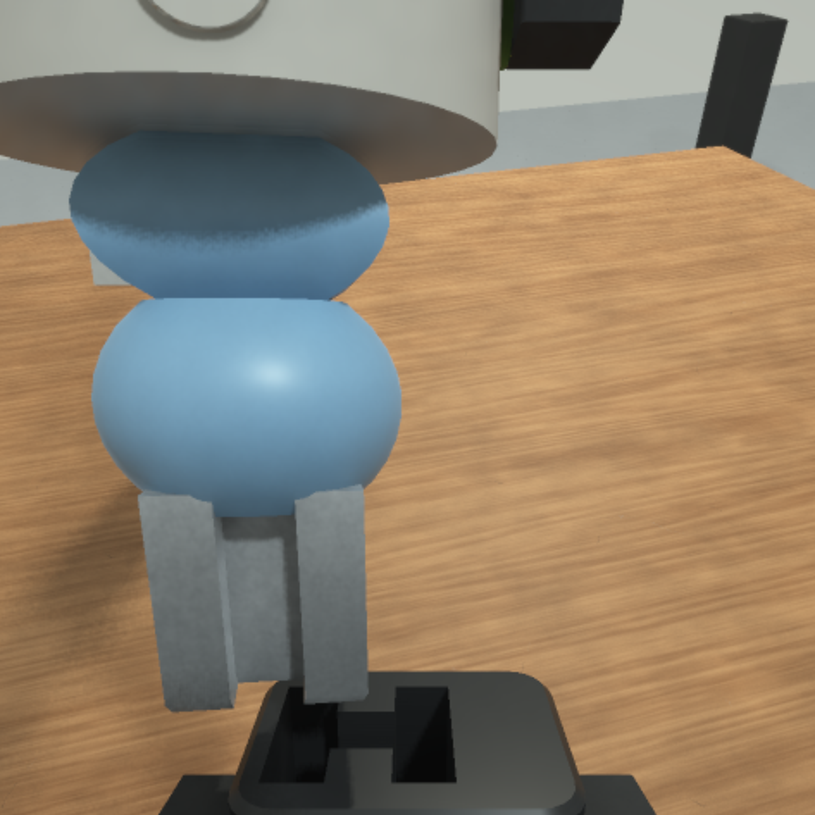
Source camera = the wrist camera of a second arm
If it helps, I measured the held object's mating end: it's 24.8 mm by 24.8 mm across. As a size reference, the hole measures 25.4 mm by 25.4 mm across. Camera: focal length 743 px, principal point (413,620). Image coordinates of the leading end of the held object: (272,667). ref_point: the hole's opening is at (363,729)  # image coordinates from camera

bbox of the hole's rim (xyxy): [259, 686, 455, 782]
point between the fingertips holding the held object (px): (234,47)
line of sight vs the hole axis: 58 deg
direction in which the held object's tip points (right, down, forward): [0.00, 0.94, 0.35]

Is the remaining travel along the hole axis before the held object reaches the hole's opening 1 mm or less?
no
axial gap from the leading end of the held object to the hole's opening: 9.4 mm
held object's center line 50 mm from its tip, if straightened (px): (238,273)
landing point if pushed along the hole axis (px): (277,725)

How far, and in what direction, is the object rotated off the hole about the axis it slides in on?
8 degrees counterclockwise

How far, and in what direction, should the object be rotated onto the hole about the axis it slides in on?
8 degrees clockwise

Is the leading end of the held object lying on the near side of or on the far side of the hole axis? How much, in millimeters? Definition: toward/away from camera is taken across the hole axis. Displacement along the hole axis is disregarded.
far side, 2.9 mm

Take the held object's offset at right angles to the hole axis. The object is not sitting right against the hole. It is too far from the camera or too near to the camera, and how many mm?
Too far from the camera, by 2.9 mm.

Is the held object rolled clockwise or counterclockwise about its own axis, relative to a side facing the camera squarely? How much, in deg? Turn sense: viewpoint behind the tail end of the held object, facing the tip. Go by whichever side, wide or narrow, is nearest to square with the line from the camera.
clockwise, 4 deg

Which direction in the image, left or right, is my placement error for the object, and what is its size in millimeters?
Left, 12.3 mm

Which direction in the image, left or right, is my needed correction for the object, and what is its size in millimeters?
Right, 12.3 mm

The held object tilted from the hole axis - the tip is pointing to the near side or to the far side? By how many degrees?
near side, 3 deg

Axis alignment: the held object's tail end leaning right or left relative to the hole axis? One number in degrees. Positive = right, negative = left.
1

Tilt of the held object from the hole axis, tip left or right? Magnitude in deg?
left, 1 deg
